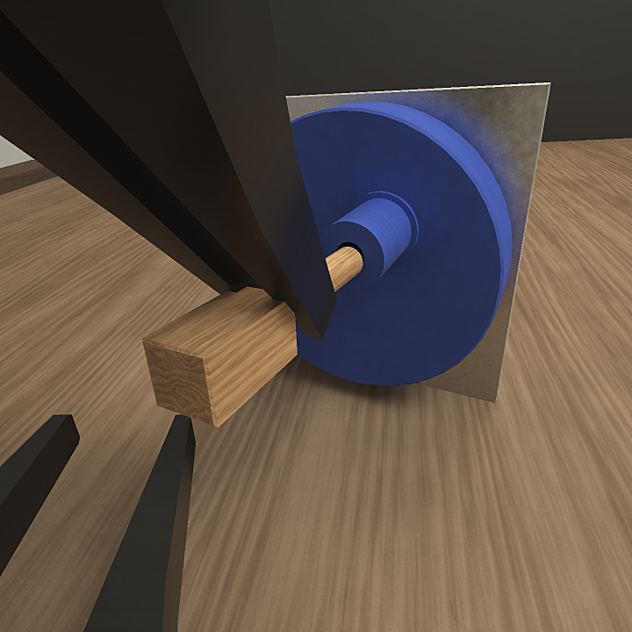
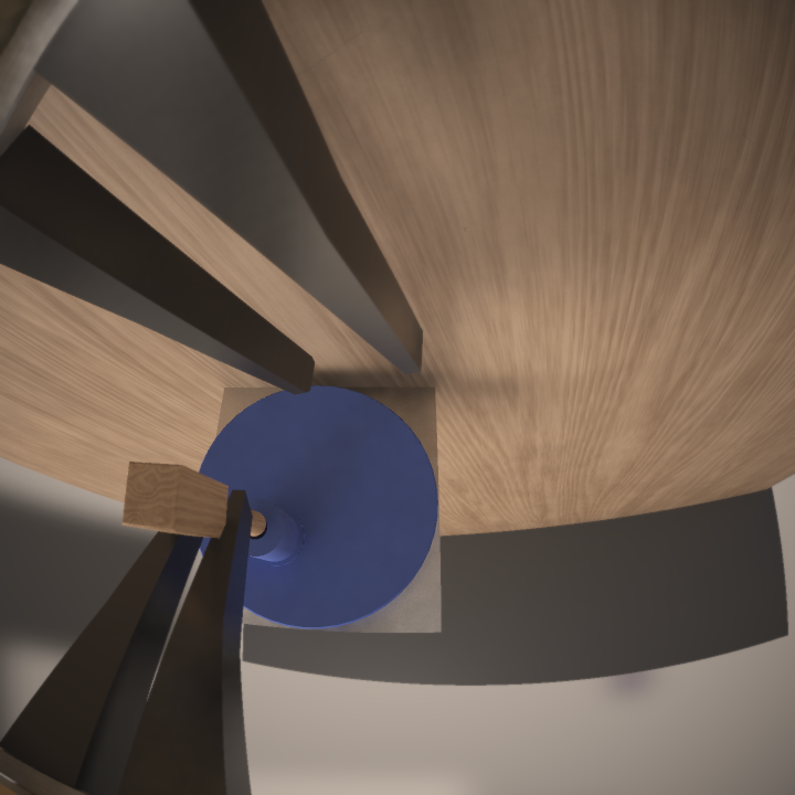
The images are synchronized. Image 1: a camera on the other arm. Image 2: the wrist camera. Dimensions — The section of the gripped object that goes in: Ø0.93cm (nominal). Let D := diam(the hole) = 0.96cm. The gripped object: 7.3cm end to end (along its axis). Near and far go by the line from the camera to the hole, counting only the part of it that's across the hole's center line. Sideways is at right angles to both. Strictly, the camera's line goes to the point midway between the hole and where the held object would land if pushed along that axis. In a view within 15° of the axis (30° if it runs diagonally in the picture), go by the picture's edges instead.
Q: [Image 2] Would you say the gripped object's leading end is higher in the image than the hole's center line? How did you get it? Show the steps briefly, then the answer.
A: Tip at (254, 523), hole at (255, 526)
Gap along the axis ≈ 0.5 mm
Pushed straight in, it lands at (255, 524)
Its miss has a component of 2.5 px toward the top of the picture
Scale that way ≈ 2.62 px/mm
Offset = 2.5 / 2.62 = 1.0 mm
Answer: yes
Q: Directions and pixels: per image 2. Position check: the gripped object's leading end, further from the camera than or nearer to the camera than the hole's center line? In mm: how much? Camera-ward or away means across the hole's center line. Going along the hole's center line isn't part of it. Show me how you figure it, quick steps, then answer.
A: Image 2: tip at (254, 523), hole at (255, 526)
Image 1: tip at (349, 260), hole at (349, 257)
Let g be the gap along the axis, d the offset away from image 2's camera, and s the offset downward in image 2
s ≈ -0.9 mm
In image 2 it looks 0.7 mm out along the axis: 0.34 g + 0.94 d + 0.01 s = 0.7
In image 1 it looks 0.8 mm out along the axis: 0.54 g - 0.35 d - 0.76 s = 0.8
Solving: g = 0.6 mm, d = 0.5 mm
Answer: further, 0.5 mm
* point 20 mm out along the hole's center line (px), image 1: (319, 283)
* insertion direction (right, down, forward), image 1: [0.47, -0.46, 0.75]
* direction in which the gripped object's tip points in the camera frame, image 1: [0.47, -0.39, 0.79]
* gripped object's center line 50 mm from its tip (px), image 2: (195, 508)
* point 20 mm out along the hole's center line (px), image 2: (236, 517)
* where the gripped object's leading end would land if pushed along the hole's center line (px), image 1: (350, 260)
